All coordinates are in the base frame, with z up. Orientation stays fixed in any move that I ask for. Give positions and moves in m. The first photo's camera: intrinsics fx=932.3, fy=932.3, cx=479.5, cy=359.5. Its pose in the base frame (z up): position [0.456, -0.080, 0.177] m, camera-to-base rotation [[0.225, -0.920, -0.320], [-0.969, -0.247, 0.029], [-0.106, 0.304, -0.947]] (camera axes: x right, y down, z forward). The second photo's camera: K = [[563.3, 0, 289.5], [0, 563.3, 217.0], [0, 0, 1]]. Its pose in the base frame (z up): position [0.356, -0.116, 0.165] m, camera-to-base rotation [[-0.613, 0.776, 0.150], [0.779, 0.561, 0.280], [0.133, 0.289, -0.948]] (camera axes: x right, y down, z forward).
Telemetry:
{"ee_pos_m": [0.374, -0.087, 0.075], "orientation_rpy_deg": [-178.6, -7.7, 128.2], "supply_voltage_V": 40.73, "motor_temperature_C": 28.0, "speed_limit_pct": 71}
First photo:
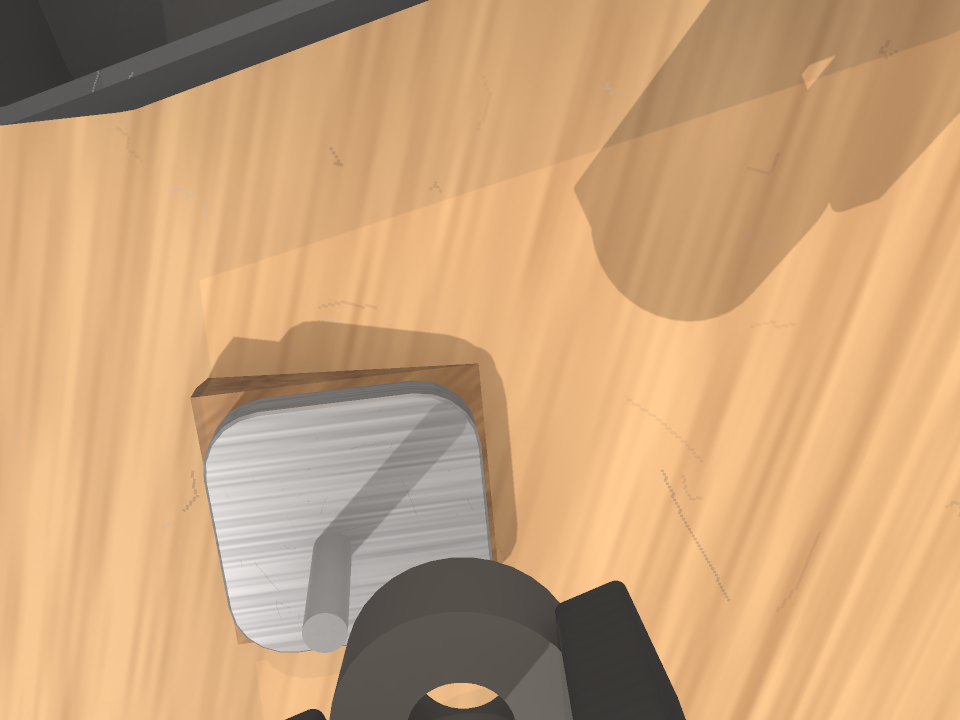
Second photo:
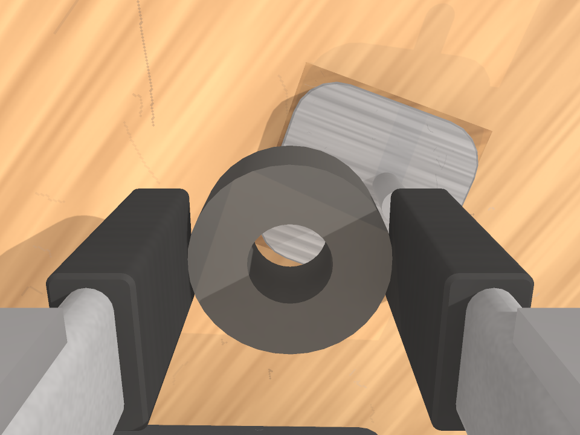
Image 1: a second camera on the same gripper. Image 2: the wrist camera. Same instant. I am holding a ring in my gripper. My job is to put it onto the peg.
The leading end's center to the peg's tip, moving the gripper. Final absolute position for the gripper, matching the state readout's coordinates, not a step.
[0.358, -0.064, 0.055]
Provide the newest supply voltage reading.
40.73 V
